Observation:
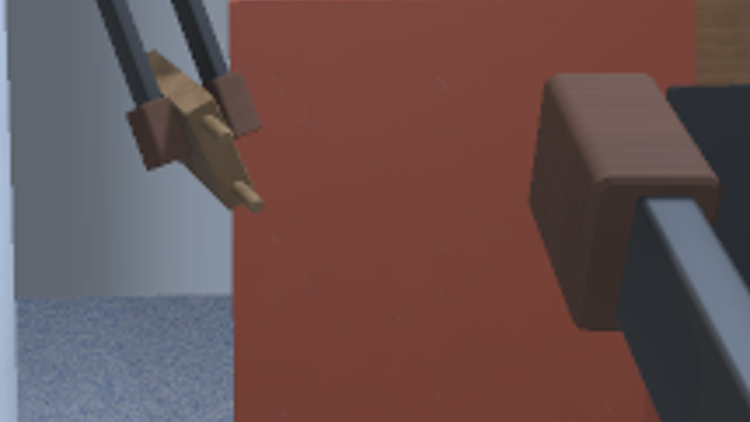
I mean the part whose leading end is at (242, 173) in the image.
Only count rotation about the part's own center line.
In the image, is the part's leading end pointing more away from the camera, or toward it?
Toward
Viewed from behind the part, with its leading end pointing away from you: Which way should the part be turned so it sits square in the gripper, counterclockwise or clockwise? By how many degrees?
Counterclockwise, 15°
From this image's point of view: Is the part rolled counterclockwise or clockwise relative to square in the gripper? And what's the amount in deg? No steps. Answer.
Counterclockwise, 15°
